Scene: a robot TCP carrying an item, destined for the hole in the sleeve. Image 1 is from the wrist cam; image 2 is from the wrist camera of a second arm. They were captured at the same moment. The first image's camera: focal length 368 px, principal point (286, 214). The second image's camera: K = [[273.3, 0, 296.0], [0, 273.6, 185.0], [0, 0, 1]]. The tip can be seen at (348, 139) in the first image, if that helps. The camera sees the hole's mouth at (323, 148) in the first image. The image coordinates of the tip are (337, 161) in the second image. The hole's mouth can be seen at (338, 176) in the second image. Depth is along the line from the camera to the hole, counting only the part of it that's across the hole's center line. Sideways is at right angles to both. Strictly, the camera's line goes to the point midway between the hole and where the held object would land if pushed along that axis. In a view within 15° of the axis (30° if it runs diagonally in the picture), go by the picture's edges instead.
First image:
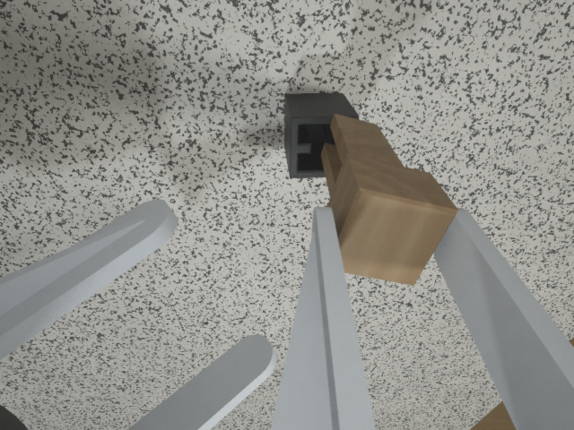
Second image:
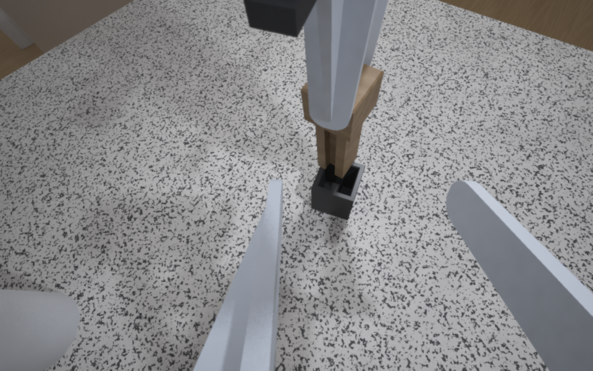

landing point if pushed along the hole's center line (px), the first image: (347, 138)

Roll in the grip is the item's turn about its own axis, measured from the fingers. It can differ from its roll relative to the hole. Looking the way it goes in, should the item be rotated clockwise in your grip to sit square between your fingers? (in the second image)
No

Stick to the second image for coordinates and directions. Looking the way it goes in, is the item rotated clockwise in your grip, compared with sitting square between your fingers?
Yes
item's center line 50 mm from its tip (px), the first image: (366, 186)
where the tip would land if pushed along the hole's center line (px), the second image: (337, 162)

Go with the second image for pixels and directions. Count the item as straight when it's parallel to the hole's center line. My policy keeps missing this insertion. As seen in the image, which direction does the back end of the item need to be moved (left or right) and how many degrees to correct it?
Right, 2 degrees

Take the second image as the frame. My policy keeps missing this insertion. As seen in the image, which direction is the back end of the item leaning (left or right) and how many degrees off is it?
Left, 2 degrees

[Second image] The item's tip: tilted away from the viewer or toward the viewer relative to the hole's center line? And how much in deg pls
away, 4°

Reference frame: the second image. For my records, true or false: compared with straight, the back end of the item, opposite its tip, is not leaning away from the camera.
True

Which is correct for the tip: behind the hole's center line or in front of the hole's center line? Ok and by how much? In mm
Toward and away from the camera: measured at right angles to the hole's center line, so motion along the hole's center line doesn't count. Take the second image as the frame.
behind, 13.1 mm

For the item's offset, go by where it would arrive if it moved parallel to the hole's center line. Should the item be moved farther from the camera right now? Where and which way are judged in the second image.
No
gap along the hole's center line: 1.1 mm

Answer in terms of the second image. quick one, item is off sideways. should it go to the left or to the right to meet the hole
to the right

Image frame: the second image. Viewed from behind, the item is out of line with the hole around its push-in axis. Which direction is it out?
Clockwise

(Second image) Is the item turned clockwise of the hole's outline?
Yes.
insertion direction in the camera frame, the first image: [-0.08, -0.56, 0.82]
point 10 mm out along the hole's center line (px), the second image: (339, 170)

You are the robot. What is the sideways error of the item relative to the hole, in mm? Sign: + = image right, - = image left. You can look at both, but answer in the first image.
+13.4 mm
